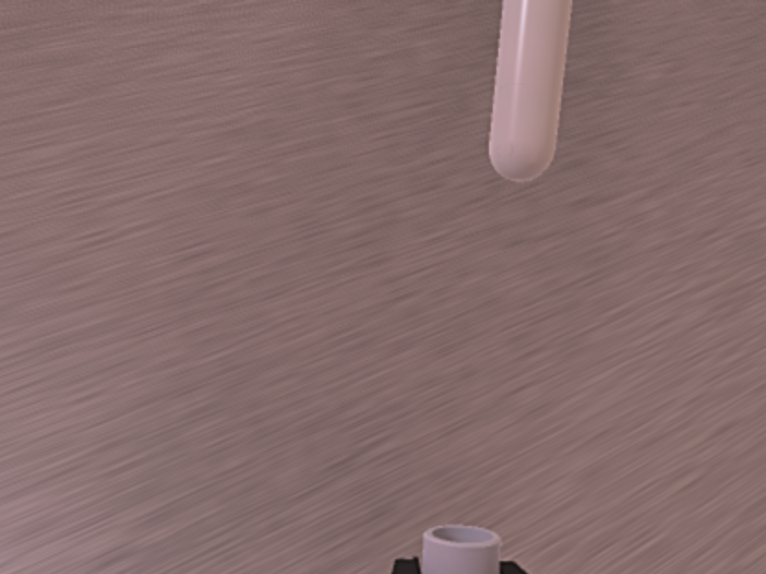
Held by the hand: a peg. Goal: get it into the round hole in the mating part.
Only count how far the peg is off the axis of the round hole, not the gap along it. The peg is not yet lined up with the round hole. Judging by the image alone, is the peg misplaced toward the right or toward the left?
Toward the right
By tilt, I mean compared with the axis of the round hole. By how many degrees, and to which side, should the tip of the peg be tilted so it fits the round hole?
3° to the right
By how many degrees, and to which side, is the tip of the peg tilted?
3° to the left
